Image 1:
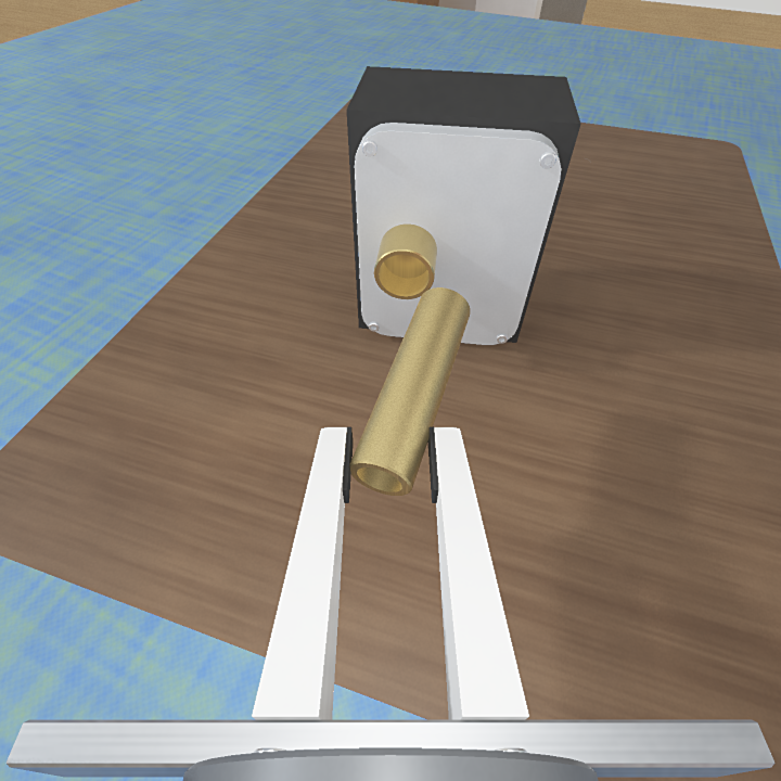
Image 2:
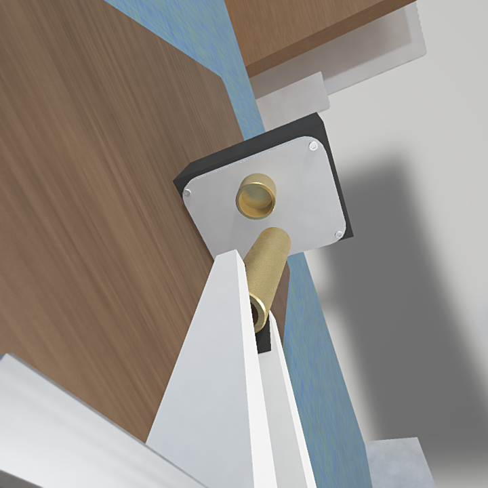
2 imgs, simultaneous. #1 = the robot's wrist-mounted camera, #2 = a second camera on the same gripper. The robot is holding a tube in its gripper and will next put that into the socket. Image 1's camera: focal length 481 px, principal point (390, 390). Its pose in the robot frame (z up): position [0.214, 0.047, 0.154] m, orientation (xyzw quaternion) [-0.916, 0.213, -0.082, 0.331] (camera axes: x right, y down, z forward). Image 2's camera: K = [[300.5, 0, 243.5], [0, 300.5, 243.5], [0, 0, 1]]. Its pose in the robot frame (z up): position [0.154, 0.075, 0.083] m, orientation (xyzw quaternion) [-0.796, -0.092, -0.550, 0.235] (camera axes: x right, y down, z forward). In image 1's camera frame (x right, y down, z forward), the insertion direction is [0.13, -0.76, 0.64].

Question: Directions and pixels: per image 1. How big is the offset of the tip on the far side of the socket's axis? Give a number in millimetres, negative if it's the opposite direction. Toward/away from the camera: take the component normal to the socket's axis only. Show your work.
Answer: Image 1: tip at (444, 308), socket at (403, 276)
Image 2: tip at (274, 243), socket at (255, 202)
Let g be the gap along the axis, d the offset away from image 1's camera, and s the offset to the right in image 1
s ≈ 14.8 mm
In image 1 it looks 7.3 mm out along the axis: 0.6 g + 0.8 d - 0.06 s = 7.3
In image 2 it looks 13.2 mm across the axis (right is positive): -0.86 d + 0.5 s = 13.2
Solving: g = 22.6 mm, d = -6.7 mm
Answer: -6.7
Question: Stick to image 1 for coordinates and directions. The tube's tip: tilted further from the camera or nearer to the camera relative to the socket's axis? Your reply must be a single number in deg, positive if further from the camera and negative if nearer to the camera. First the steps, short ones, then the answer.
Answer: If it were straight, the tube would be seen about 40° from end-on
It's seen about 46° from end-on
Its back end leans 46 - 40 = 6° further from the camera, so its tip points nearer to the camera
Answer: -6
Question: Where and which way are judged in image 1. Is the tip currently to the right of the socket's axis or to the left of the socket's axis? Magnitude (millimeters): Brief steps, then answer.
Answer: Tip at (444, 308), socket at (403, 276)
Gap along the axis ≈ 22.3 mm
Pushed straight in, it lands at (448, 265)
Its miss has a component of 42.5 px to the right
Scale that way ≈ 2.87 px/mm
Offset = 42.5 / 2.87 = 14.8 mm
Answer: Right, 14.8 mm
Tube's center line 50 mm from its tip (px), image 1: (394, 440)
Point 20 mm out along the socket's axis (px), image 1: (397, 313)
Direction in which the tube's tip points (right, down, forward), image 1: [0.32, -0.77, 0.55]
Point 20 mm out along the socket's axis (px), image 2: (251, 218)
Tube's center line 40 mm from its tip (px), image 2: (255, 280)
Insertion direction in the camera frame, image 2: [0.12, -0.50, 0.86]
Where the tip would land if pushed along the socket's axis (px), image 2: (275, 222)
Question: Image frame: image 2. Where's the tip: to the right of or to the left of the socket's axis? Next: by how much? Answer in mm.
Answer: Right, 12.3 mm
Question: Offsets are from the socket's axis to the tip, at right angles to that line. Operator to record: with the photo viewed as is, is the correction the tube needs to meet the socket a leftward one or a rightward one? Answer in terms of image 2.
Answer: Leftward
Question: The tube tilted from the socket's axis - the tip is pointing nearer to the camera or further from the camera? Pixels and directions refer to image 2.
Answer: Further
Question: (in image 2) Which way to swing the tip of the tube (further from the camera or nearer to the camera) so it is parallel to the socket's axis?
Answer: Nearer
